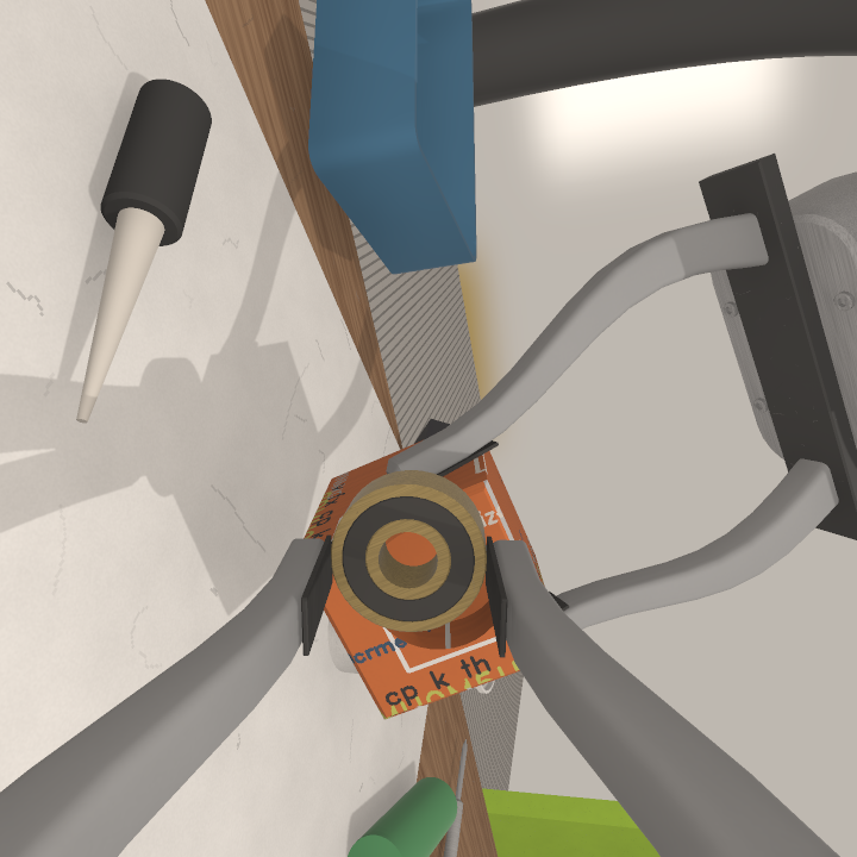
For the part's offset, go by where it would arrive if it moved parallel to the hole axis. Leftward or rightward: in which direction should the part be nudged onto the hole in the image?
Rightward
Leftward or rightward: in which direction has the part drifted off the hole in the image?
Leftward
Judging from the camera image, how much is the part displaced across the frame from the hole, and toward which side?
6.0 mm toward the left
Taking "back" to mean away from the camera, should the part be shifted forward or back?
back
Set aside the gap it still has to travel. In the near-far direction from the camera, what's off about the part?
It's too near the camera.
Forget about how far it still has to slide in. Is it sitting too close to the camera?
Yes
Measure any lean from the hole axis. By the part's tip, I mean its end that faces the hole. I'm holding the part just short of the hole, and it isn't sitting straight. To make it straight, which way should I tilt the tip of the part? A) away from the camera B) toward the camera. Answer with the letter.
B
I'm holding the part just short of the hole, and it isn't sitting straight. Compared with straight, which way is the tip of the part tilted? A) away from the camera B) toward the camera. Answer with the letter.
A
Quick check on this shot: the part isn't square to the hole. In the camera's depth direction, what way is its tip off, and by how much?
Away from the camera, 5°
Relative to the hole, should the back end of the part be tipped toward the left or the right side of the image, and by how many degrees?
Toward the right side, 3 degrees
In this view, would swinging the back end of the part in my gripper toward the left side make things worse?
Yes
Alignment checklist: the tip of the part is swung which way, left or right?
right
